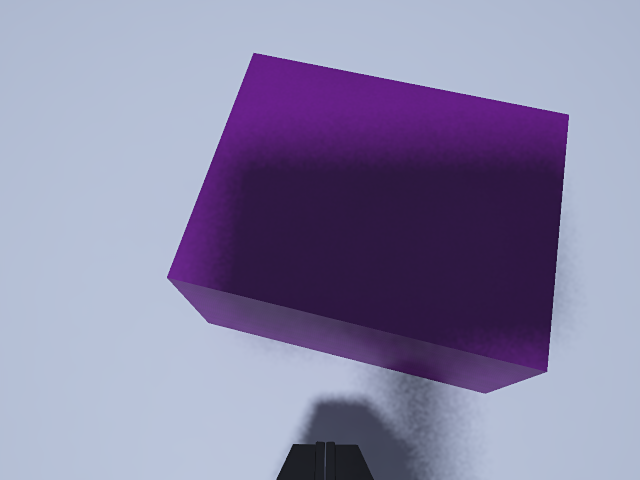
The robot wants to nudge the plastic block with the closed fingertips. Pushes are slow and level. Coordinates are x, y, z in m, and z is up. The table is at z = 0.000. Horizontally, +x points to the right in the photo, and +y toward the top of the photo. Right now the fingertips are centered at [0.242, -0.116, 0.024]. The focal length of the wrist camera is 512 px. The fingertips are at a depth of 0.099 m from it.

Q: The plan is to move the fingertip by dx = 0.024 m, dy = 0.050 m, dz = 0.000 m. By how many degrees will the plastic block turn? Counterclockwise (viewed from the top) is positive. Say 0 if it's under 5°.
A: 29
